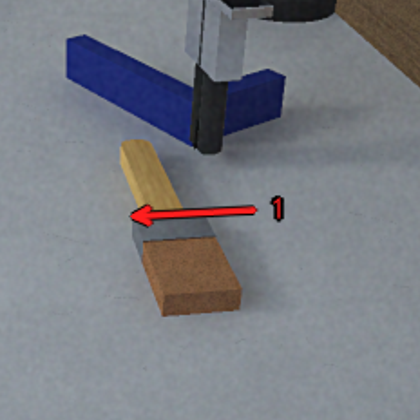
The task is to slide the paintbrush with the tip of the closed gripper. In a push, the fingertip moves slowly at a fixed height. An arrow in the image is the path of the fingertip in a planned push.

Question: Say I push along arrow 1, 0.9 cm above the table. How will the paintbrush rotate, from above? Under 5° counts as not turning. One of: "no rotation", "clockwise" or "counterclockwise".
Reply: counterclockwise
